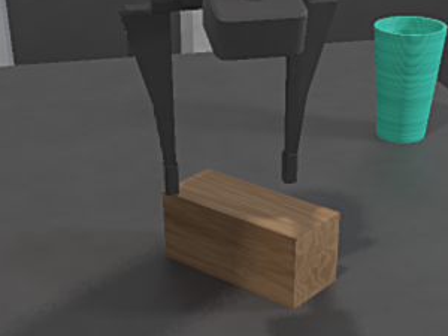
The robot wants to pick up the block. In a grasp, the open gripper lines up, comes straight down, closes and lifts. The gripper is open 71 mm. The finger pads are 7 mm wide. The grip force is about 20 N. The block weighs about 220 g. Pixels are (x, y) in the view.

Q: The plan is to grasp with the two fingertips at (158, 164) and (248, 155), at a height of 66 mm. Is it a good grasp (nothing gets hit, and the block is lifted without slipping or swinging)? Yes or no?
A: No
